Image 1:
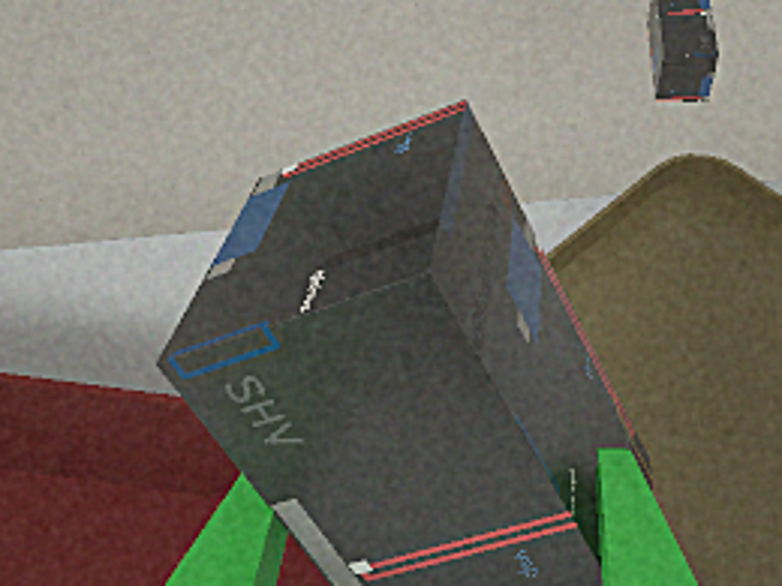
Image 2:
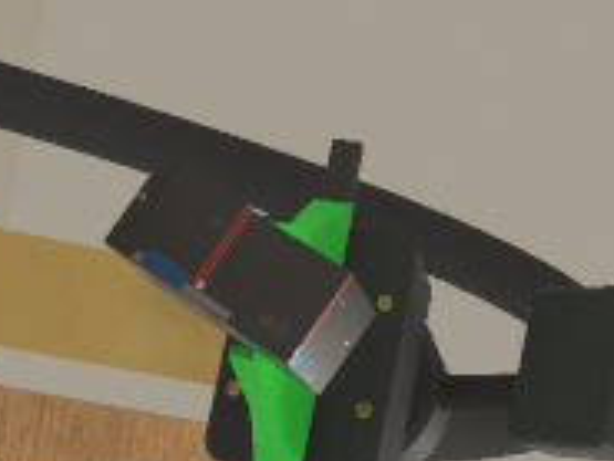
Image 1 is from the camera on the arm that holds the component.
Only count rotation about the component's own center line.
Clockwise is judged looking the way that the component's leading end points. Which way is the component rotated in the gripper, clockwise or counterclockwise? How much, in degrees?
counterclockwise, 24°
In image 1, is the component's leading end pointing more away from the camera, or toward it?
away
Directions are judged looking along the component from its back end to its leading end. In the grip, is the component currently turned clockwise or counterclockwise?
counterclockwise
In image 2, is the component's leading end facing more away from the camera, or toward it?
toward
